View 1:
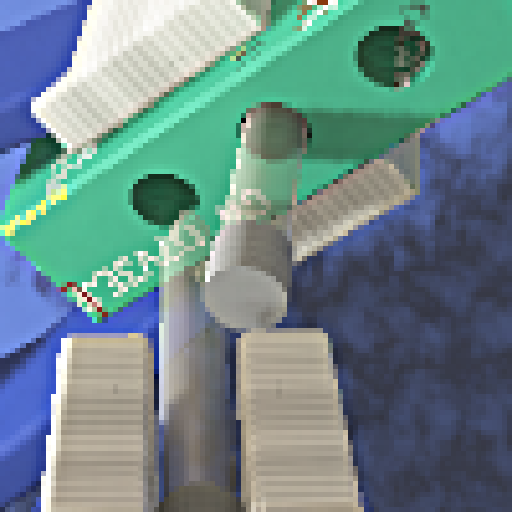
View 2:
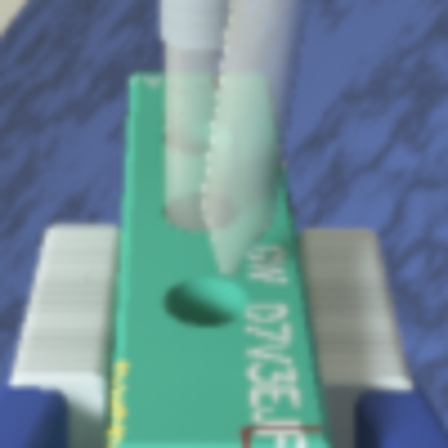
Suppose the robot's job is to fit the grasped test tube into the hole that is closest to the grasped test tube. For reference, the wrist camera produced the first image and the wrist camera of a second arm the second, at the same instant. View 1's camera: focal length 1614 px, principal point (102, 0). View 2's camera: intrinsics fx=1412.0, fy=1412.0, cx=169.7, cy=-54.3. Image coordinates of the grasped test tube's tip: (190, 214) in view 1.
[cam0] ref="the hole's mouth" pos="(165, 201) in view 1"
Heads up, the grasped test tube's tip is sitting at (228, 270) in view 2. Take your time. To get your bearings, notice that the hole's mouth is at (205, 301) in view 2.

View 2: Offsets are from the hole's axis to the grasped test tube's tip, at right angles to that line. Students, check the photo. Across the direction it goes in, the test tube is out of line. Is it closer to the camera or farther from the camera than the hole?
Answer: Farther
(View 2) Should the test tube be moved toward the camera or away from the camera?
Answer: toward the camera
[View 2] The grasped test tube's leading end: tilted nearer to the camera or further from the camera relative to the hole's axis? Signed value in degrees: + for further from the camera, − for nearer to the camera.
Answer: -7
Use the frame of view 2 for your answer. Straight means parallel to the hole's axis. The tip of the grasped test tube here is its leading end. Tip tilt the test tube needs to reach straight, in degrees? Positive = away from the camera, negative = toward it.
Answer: +7°
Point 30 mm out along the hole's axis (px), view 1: (125, 356)
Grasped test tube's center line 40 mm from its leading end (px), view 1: (198, 447)
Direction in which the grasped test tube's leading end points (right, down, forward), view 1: [0.02, -0.56, 0.83]
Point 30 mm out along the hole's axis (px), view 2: (206, 53)
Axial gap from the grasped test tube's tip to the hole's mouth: 2 mm
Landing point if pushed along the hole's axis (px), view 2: (228, 288)
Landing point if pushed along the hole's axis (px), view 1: (192, 204)
